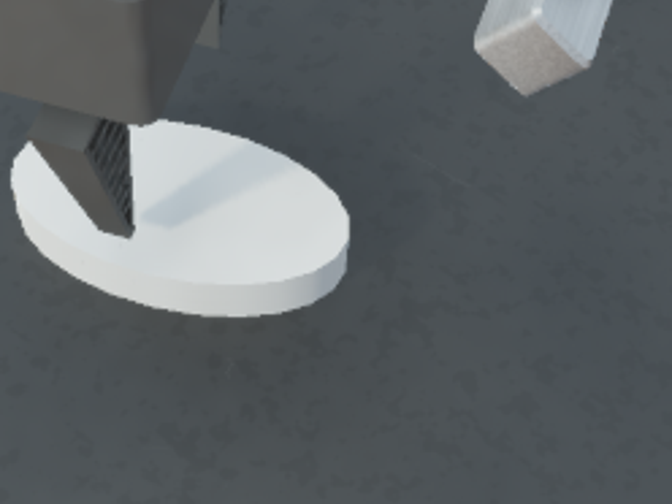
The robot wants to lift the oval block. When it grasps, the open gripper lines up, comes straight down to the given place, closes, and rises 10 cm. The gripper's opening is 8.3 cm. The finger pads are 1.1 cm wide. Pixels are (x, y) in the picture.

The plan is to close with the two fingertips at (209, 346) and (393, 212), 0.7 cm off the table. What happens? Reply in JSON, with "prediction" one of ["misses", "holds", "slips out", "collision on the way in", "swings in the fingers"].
{"prediction": "slips out"}
